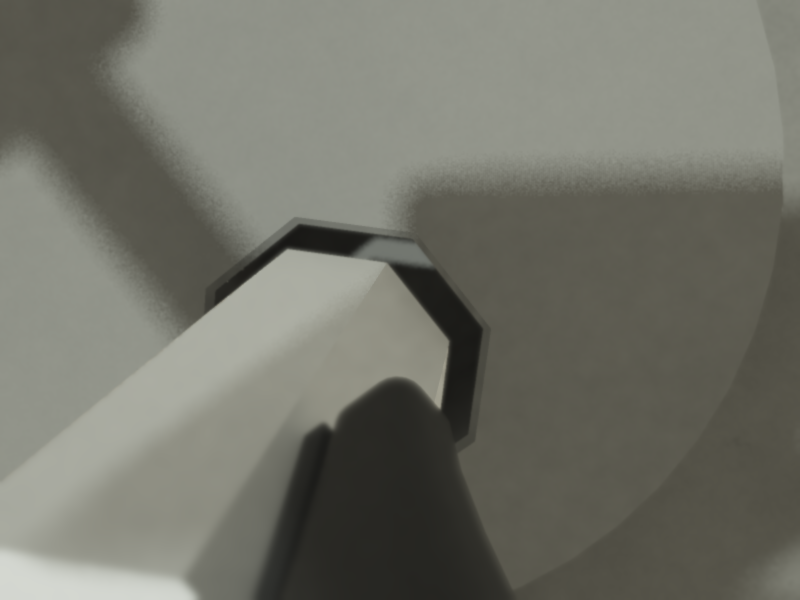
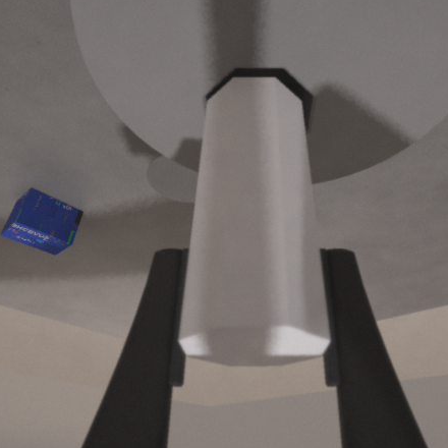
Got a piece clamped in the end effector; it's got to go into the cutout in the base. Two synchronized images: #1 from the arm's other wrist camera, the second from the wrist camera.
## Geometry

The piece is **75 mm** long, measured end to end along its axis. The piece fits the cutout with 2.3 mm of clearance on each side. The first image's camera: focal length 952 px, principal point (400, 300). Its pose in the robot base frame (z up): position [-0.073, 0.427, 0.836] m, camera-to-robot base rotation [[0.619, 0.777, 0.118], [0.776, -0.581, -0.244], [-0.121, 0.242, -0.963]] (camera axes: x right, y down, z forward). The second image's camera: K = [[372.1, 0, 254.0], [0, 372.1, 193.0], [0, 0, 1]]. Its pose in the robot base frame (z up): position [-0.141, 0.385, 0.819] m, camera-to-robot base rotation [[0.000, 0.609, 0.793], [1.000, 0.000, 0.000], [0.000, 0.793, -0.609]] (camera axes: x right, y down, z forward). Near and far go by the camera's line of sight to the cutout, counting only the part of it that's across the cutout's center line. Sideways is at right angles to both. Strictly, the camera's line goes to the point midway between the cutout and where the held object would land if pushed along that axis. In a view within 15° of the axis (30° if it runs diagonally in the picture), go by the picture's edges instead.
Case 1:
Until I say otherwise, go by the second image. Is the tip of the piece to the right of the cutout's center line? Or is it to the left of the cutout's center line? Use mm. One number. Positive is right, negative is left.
-2
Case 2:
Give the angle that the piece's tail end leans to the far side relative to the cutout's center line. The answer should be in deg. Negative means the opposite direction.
0
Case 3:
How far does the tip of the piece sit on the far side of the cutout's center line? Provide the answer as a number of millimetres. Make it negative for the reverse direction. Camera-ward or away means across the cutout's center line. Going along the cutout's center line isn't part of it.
-1
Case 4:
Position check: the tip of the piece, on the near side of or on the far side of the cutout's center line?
Near side
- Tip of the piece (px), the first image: (325, 370)
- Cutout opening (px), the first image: (340, 365)
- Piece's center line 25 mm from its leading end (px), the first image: (278, 447)
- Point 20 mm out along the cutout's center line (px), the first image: (307, 421)
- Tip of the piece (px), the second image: (254, 116)
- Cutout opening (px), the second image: (259, 115)
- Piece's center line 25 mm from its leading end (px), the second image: (254, 172)
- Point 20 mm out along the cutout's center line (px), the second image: (259, 158)
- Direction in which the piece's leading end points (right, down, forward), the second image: [0.00, -0.79, 0.61]
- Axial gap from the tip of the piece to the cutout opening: 1 mm
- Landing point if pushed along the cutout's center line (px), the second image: (254, 113)
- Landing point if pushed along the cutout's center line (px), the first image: (327, 367)
